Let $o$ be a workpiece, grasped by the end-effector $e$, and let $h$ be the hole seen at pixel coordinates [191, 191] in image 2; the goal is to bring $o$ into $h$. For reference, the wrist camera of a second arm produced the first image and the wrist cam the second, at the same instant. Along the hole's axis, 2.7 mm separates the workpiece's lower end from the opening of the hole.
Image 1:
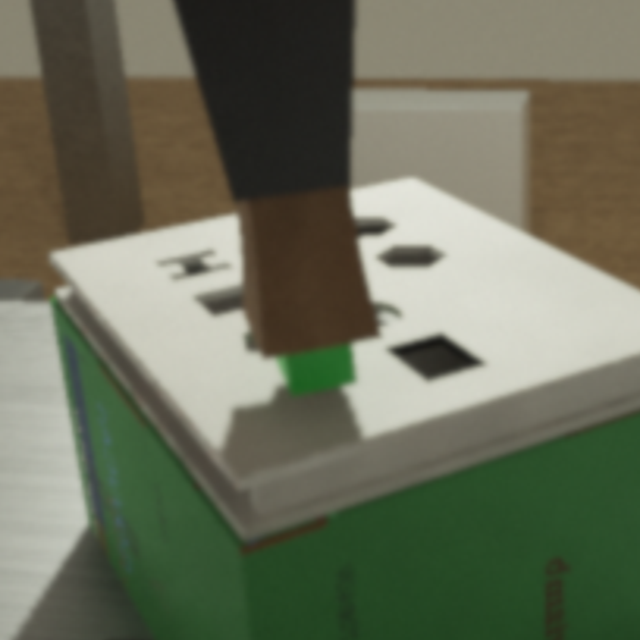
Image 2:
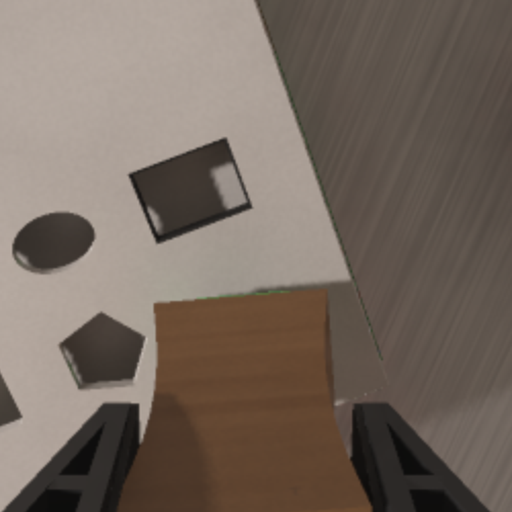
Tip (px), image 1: (316, 376)
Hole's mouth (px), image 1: (435, 356)
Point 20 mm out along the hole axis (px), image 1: (431, 250)
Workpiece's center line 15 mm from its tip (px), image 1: (304, 290)
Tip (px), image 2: (245, 324)
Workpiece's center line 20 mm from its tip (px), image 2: (245, 394)
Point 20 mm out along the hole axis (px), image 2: (200, 234)
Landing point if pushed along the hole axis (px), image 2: (243, 316)
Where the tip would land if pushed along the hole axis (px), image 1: (317, 390)
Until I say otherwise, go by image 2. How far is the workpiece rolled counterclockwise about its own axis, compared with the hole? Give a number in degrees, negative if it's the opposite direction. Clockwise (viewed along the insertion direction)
-14
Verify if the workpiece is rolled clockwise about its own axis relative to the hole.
Yes
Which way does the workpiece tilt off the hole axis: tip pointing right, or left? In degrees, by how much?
Right, 7 deg
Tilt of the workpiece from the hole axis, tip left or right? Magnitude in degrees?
Right, 7 deg
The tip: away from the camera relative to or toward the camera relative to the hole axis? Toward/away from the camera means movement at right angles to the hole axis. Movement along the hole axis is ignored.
Away
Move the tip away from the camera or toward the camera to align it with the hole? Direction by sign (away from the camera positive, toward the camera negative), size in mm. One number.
-23
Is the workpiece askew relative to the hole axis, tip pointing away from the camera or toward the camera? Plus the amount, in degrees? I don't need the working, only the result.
Toward, 1 deg
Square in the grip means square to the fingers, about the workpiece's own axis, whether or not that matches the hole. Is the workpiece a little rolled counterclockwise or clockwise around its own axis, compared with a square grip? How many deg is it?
Counterclockwise, 5 deg
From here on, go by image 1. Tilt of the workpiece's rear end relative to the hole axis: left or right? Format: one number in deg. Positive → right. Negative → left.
-4
